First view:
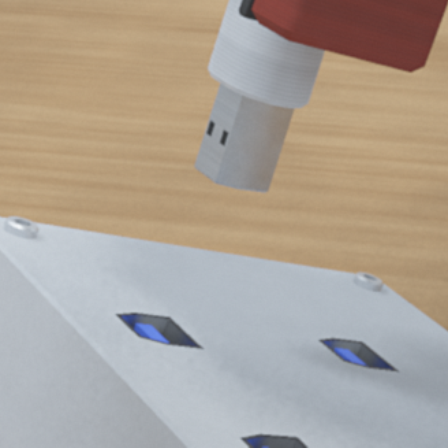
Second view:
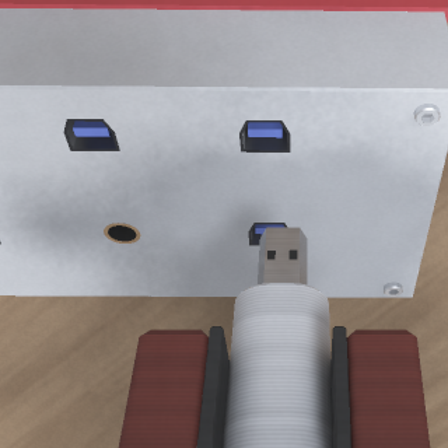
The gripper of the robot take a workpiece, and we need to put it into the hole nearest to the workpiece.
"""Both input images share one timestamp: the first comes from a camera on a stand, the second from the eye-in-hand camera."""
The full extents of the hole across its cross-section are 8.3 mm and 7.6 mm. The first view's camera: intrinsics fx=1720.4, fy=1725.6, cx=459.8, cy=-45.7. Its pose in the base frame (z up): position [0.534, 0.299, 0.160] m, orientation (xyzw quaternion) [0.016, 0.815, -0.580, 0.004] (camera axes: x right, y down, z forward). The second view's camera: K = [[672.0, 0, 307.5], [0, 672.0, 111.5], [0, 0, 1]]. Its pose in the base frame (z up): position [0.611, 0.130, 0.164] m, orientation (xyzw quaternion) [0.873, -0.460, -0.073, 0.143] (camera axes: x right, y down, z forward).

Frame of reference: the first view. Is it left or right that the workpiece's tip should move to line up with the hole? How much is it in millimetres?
left, 2.0 mm
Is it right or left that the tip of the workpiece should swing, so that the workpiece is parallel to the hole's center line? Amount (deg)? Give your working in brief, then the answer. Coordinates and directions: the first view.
Tip at (228, 179)
10 mm back along its center line: (251, 104)
If it were straight, that would be at (255, 105)
The difference has a component of 3.2 px left
At about 7.94 px/mm, that's 3.2 / 7.94 = 0.4 mm
Its tail end leans asin(0.4 / 10) = 2° that way, so its tip points right
=> left, 2°
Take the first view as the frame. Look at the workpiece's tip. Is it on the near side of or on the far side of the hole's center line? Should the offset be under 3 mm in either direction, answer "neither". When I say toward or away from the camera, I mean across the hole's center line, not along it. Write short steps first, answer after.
The first view: tip at (228, 179), hole at (156, 329)
The second view: tip at (283, 239), hole at (264, 136)
Let g be the gap along the axis, d the offset away from the first view's camera, and s the offset to the right in the first view
s ≈ 2.0 mm
In the first view it looks 20.2 mm out along the axis: 0.95 g + 0.3 d = 20.2
In the second view it looks 4.3 mm across the axis (right is positive): 0.87 d - 0.49 s = 4.3
Solving: g = 19.3 mm, d = 6.1 mm
=> far side
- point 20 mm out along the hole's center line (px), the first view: (211, 178)
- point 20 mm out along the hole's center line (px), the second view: (259, 226)
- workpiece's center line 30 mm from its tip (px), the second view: (278, 417)
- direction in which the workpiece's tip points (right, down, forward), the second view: [0.00, -0.68, 0.74]
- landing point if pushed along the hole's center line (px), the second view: (286, 154)
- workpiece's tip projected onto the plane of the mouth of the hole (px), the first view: (176, 320)
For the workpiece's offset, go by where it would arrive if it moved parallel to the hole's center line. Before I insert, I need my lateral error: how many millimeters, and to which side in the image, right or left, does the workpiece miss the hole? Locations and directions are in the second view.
4.2 mm, right
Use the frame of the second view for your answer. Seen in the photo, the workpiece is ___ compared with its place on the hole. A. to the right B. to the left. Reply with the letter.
A
